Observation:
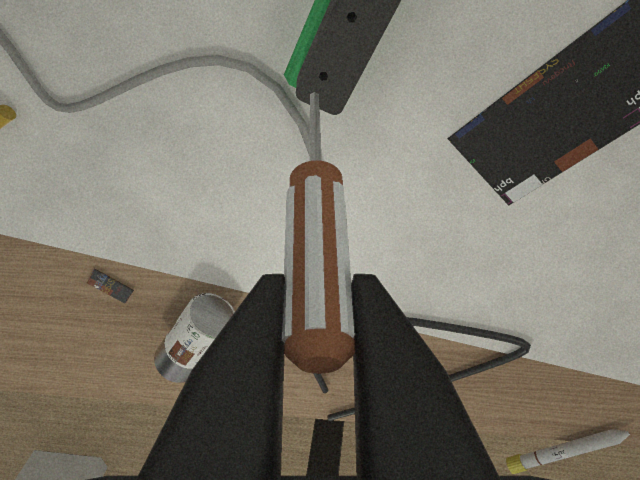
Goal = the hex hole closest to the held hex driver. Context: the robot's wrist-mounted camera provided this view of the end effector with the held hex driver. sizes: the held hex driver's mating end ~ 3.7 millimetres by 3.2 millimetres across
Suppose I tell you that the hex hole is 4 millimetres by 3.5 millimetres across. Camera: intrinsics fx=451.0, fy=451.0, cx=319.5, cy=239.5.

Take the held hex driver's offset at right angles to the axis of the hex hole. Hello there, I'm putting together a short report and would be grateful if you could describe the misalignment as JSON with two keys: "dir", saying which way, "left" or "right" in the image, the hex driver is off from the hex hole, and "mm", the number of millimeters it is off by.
{"dir": "left", "mm": 3.4}
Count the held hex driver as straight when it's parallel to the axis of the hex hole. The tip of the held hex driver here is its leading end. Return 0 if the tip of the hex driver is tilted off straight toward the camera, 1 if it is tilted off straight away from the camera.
0
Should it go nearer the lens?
No
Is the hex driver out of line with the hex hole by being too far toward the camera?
Yes
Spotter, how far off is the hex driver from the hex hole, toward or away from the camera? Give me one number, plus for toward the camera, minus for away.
+1.7 mm
